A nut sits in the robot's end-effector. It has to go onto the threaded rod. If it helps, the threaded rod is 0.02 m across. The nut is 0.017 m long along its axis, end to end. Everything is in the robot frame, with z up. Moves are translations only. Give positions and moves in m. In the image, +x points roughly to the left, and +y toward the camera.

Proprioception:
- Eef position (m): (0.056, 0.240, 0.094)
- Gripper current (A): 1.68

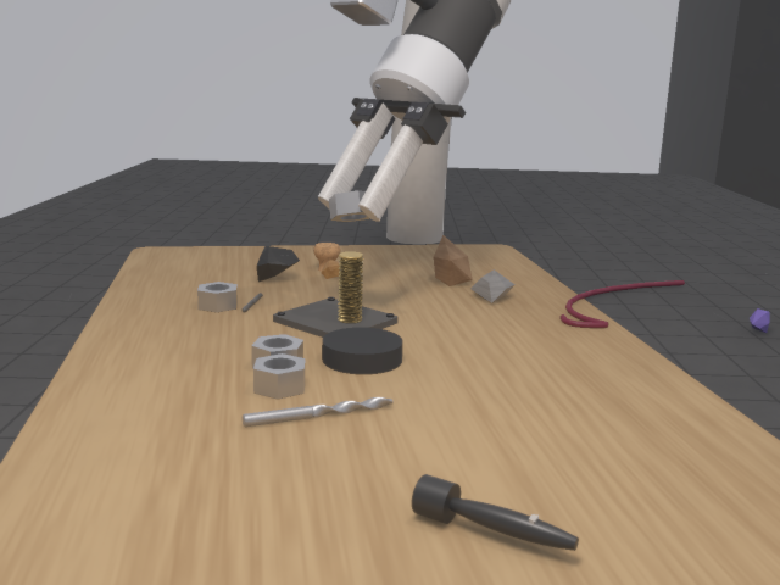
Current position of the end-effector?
(0.056, 0.240, 0.094)

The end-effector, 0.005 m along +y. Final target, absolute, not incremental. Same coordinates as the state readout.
(0.056, 0.245, 0.094)
